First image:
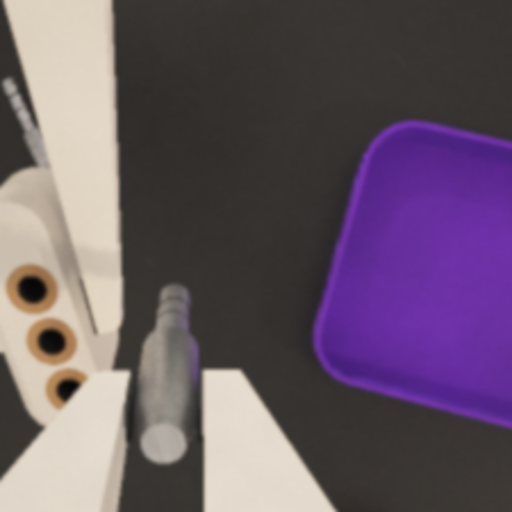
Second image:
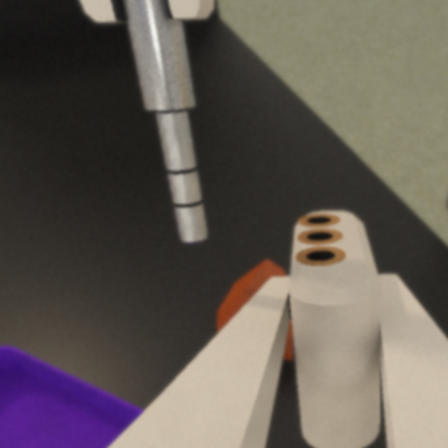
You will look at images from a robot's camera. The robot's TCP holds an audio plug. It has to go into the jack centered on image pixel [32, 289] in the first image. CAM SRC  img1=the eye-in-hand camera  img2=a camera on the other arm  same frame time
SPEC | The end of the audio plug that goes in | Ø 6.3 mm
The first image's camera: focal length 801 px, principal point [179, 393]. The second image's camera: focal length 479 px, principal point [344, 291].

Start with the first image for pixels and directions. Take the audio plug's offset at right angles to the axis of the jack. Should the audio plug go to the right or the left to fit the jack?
It should go to the left.
